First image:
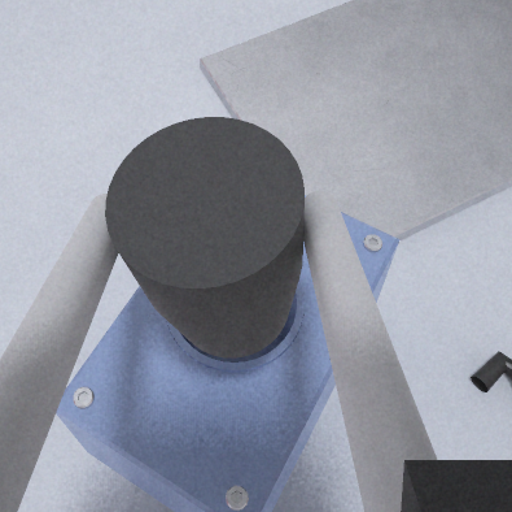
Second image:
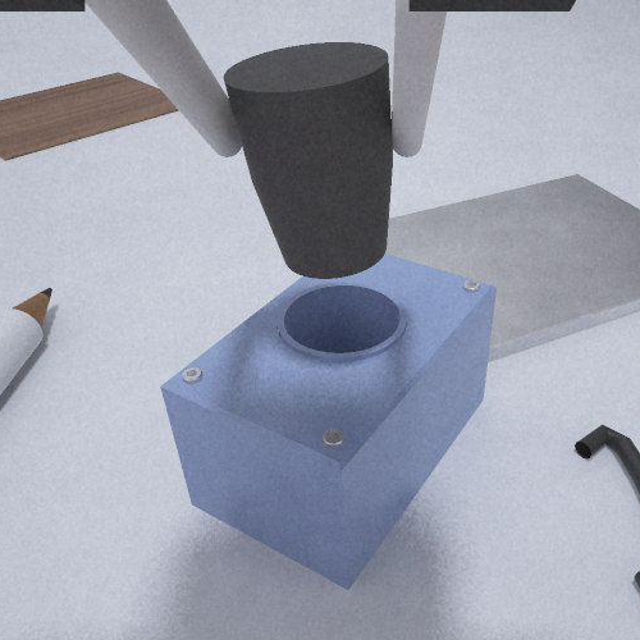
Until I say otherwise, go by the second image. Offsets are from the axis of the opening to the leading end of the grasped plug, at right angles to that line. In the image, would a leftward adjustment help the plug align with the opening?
No
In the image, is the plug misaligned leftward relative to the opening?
Yes
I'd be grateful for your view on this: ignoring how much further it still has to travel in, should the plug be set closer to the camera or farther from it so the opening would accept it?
farther
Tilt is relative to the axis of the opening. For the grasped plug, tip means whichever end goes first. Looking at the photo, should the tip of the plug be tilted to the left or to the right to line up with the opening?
To the left.
